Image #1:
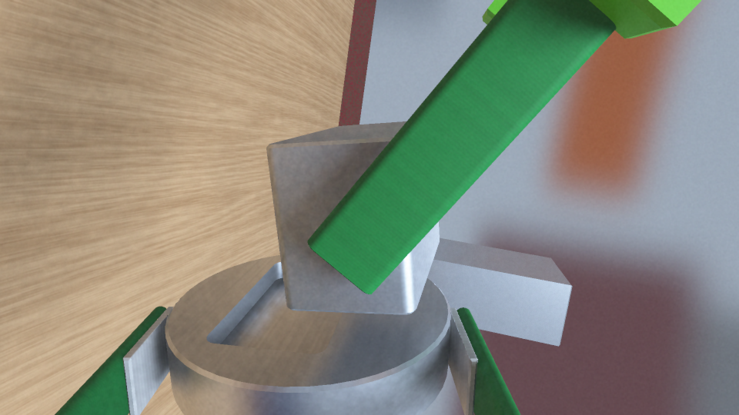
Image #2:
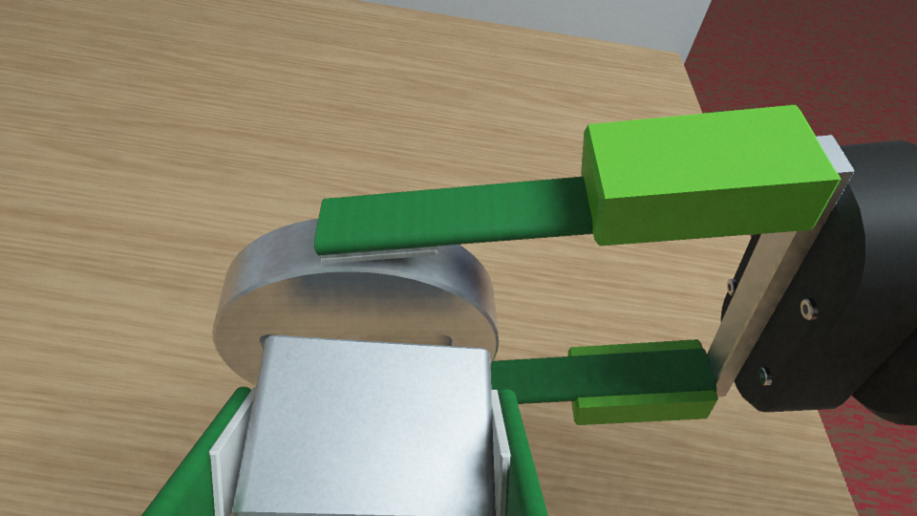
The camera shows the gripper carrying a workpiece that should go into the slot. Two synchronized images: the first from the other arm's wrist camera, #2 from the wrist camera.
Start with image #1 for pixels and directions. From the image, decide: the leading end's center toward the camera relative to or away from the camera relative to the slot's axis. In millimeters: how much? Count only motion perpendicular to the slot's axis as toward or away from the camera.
Toward, 12.1 mm

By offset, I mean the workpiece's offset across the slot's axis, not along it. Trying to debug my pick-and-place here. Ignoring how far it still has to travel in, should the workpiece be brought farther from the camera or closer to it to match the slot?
Farther

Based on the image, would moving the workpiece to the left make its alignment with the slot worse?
No

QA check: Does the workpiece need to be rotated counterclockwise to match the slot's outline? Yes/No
Yes

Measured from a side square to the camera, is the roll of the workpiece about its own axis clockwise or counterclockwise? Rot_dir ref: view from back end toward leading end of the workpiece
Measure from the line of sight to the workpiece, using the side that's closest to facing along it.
Clockwise

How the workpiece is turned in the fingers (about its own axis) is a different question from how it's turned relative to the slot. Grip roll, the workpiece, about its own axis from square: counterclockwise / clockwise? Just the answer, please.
Clockwise

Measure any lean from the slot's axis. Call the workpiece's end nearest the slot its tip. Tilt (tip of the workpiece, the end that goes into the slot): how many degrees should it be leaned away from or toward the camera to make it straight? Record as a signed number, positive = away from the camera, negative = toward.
3°

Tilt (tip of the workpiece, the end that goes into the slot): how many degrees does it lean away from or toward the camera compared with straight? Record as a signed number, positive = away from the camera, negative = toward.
-3°

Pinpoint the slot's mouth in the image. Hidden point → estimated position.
[295, 298]

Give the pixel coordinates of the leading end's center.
[374, 270]

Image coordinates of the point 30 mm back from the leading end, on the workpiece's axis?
[364, 152]

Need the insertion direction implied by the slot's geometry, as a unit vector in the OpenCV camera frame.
[0.00, 0.96, 0.27]

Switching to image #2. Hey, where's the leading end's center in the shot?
[378, 365]

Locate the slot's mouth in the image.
[359, 361]

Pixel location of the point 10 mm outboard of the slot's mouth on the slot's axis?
[357, 395]

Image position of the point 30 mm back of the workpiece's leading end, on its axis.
[367, 501]

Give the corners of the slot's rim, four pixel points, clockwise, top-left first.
[257, 334], [453, 334], [446, 384], [276, 385]

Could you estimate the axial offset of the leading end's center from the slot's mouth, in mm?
13.4 mm

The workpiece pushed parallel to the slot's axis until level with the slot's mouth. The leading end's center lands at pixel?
[380, 317]

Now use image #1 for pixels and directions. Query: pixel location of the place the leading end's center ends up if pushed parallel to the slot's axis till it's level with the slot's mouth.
[374, 317]

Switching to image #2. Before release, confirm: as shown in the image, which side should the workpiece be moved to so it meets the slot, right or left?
Left

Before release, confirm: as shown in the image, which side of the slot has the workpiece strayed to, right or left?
Right
